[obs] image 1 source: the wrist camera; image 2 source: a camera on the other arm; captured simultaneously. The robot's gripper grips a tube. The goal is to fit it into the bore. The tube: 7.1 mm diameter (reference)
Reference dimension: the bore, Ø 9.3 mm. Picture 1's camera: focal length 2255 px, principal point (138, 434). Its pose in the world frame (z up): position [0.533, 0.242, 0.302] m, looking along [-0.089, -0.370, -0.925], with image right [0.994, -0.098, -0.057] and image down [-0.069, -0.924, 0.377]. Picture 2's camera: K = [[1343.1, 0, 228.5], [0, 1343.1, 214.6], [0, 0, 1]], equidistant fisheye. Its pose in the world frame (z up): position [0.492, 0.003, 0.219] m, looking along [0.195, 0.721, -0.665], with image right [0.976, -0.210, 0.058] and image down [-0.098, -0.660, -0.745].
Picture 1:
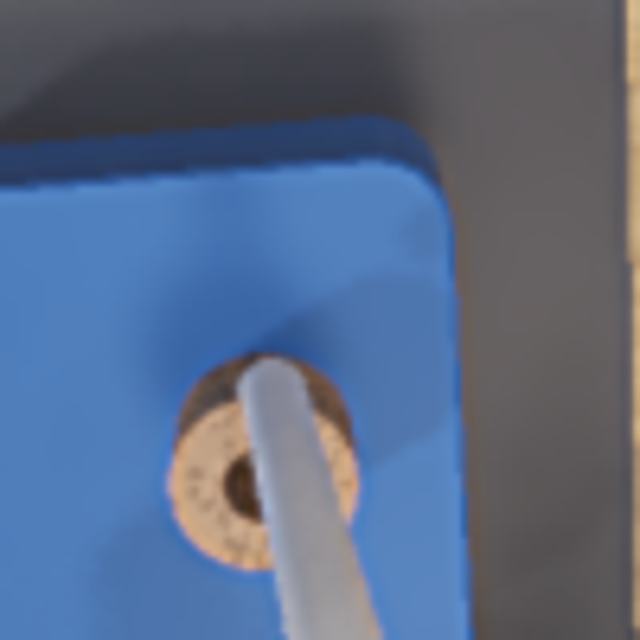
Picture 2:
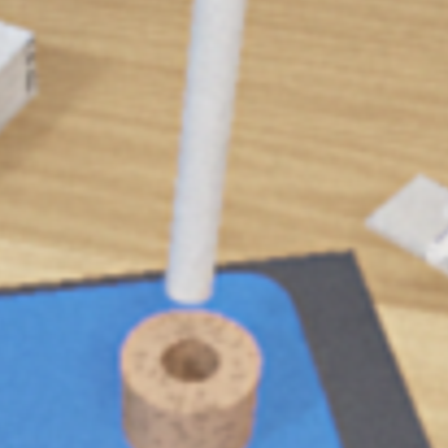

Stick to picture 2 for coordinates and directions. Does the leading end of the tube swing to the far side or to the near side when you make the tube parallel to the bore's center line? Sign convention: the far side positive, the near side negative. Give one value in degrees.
7.3
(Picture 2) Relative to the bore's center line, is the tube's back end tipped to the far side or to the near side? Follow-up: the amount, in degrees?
7.3° to the far side
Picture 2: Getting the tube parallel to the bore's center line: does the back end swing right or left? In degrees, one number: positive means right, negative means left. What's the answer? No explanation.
-2.5
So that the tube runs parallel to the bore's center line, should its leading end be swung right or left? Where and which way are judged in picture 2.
right
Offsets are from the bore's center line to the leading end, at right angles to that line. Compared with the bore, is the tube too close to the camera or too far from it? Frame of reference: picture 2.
Too far
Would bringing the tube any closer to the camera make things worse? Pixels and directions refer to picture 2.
No
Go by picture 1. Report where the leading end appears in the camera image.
(272, 389)
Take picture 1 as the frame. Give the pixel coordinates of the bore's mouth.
(263, 485)
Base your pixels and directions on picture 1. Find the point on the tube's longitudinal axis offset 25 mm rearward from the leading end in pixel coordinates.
(287, 449)
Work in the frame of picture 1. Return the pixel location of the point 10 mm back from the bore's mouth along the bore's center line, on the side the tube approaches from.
(262, 521)
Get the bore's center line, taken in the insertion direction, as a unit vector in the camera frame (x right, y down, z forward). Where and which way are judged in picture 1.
[0.06, -0.38, 0.92]
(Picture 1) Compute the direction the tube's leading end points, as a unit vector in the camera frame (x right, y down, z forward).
[0.00, -0.26, 0.96]
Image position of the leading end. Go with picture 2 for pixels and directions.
(188, 289)
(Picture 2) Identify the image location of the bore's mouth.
(190, 359)
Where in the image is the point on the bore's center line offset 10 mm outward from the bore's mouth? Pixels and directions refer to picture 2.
(193, 314)
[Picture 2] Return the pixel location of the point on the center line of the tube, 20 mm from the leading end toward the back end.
(199, 185)
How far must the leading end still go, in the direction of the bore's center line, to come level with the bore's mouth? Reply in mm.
2.6 mm
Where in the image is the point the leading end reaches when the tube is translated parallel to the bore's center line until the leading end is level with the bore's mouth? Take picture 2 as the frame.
(188, 300)
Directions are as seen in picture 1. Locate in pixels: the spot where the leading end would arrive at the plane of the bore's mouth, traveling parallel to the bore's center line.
(272, 381)
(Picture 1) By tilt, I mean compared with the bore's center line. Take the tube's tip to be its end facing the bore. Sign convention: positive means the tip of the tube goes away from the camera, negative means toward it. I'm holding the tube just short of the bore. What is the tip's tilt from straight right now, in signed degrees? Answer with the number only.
6.9
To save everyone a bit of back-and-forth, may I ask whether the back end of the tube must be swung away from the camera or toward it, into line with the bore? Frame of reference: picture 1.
Away
